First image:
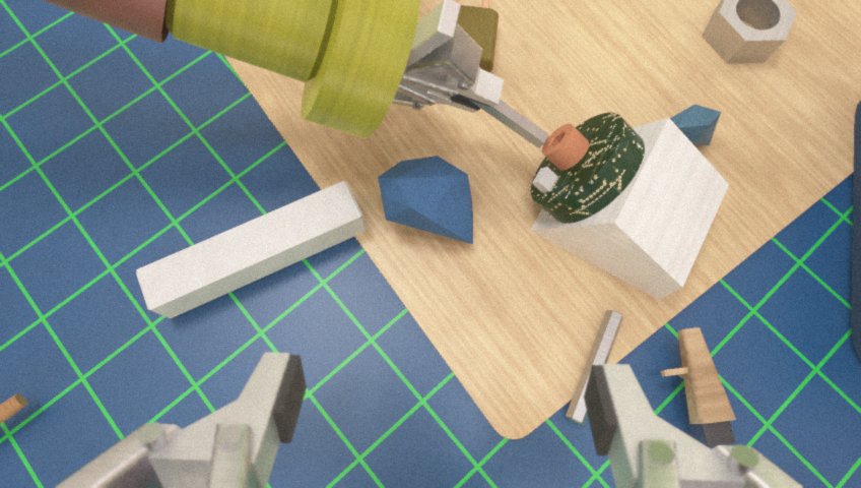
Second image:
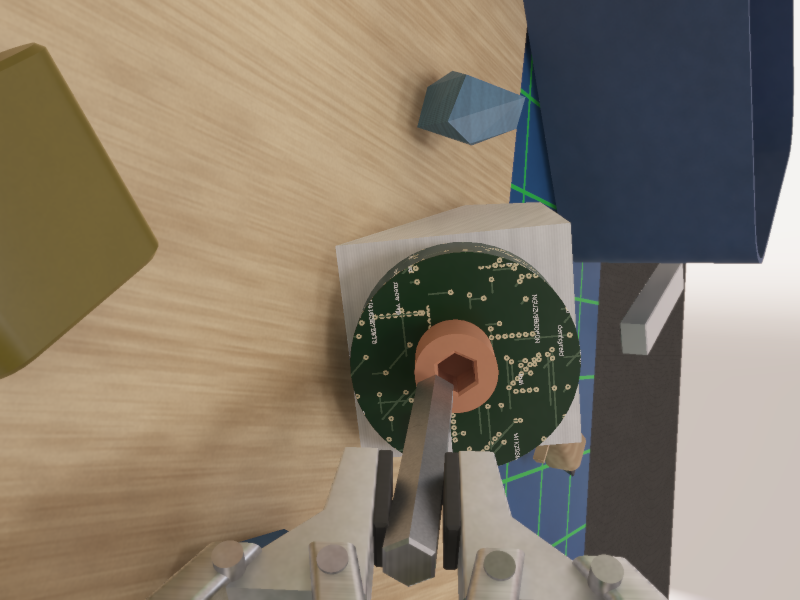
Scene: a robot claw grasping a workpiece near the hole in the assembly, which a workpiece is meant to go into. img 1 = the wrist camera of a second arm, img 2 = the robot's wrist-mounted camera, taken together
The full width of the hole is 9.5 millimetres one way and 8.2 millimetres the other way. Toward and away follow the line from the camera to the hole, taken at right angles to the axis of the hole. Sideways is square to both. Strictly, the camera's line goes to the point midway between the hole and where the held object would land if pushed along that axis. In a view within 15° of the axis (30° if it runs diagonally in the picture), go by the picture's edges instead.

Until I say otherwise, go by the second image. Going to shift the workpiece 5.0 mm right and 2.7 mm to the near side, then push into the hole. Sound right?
No. Swing the workpiece's rear end 5 degrees right and 6 degrees to the near side, pivoting on its tip. Turn it 7 degrees counterclockwise, as seen from its rear end. Then make that move, and slide it straight in.
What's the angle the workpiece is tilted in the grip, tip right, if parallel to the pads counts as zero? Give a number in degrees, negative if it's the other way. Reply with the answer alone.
4
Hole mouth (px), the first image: [556, 139]
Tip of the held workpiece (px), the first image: [543, 140]
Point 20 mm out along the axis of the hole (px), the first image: [528, 111]
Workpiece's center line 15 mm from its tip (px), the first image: [519, 123]
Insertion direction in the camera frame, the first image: [0.74, 0.58, 0.34]
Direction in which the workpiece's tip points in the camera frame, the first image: [0.83, 0.49, 0.29]
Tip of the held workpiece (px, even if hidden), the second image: [435, 391]
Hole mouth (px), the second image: [456, 373]
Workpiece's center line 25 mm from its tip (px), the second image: [425, 452]
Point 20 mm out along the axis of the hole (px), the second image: [460, 407]
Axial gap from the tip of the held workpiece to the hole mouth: 3.3 mm
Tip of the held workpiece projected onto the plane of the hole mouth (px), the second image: [435, 386]
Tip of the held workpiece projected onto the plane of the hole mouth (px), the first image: [547, 145]
